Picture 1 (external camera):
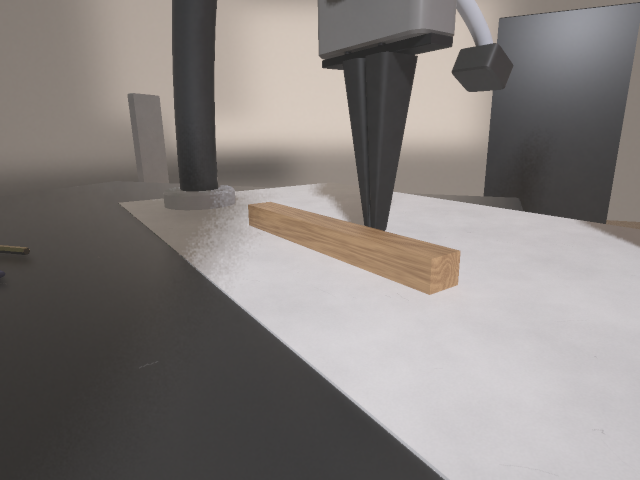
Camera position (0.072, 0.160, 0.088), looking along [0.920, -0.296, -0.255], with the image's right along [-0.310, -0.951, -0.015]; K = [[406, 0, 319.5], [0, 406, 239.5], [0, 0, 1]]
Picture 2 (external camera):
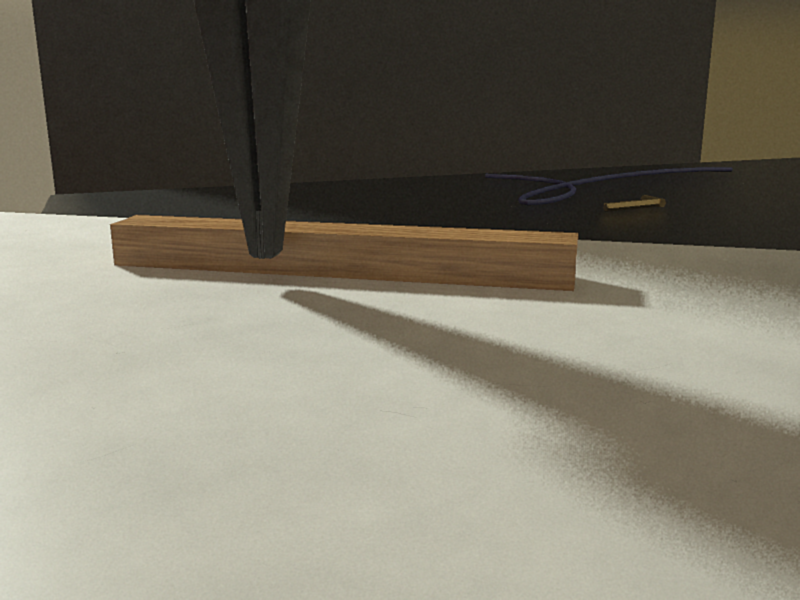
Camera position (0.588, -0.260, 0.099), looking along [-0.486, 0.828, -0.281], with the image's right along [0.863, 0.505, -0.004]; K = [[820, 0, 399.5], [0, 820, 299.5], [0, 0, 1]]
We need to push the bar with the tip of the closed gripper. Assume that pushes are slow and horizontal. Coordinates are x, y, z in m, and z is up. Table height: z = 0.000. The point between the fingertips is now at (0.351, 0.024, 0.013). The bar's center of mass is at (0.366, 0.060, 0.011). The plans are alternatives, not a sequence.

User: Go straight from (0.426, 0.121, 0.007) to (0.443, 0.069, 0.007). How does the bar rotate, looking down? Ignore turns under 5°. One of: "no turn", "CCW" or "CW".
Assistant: CW

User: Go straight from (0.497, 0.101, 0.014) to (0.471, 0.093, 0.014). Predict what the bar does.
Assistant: It slides along with almost no turn.

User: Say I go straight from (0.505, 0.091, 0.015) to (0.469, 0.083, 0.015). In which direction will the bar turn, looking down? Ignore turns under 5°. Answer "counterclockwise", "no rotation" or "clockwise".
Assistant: no rotation

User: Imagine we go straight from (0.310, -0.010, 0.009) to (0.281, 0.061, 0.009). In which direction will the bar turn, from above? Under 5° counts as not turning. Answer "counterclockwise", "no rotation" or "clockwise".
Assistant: clockwise

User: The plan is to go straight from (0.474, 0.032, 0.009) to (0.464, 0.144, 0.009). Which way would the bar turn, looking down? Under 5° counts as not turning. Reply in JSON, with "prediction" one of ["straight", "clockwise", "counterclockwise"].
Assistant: {"prediction": "counterclockwise"}

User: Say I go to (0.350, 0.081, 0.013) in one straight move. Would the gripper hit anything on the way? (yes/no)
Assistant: yes
